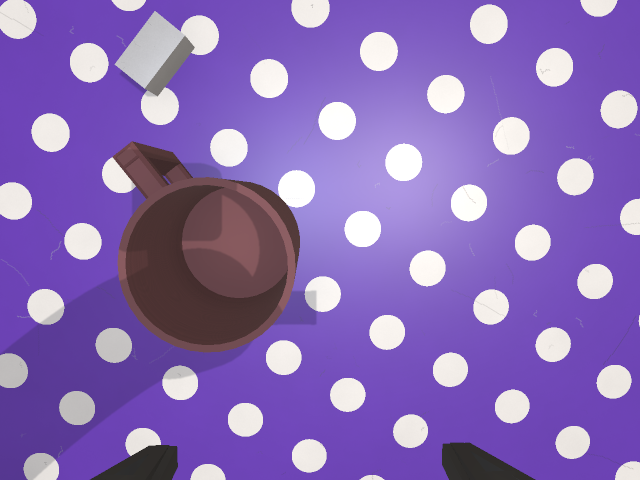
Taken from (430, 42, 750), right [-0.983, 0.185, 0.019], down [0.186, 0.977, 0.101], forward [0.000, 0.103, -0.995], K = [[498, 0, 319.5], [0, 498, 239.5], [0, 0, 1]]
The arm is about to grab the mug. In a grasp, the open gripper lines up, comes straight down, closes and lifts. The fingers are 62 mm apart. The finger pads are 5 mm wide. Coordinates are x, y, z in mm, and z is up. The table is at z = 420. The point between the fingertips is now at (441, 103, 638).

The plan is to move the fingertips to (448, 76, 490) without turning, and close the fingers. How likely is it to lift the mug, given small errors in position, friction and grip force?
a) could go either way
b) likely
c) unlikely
b

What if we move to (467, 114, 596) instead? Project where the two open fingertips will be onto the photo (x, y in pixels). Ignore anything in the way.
(142, 432) and (335, 431)
